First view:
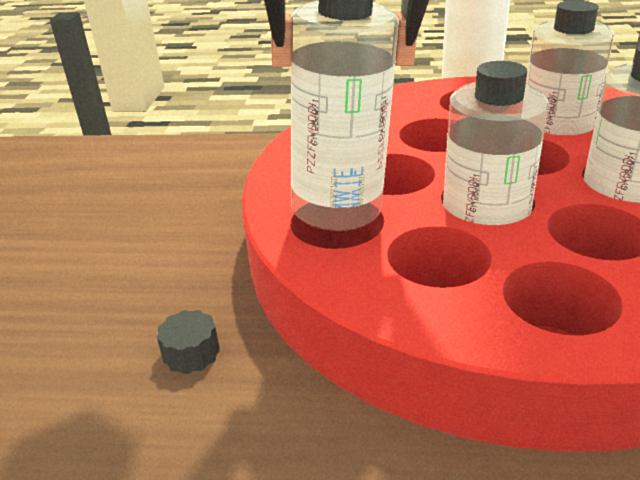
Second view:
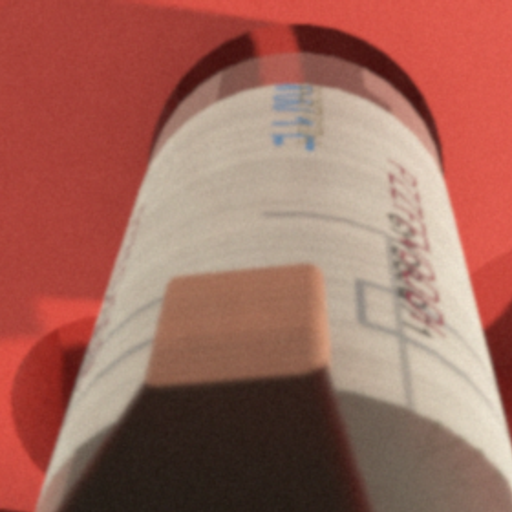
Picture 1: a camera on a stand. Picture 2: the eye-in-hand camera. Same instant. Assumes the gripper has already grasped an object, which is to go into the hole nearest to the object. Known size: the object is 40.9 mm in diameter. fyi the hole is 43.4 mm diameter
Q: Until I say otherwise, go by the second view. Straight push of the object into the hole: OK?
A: Not yet. Swing the object's rear end 4.5 degrees to the near side, pivoting on its leading end. Then guide it straight in.
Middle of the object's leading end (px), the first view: (335, 208)
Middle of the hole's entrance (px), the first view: (337, 221)
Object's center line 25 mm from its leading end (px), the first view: (338, 159)
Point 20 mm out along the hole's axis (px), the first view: (335, 183)
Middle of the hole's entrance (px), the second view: (294, 187)
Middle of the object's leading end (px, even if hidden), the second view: (293, 204)
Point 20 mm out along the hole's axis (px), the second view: (291, 243)
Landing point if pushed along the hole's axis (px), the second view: (294, 186)
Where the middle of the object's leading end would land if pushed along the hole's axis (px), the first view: (336, 221)
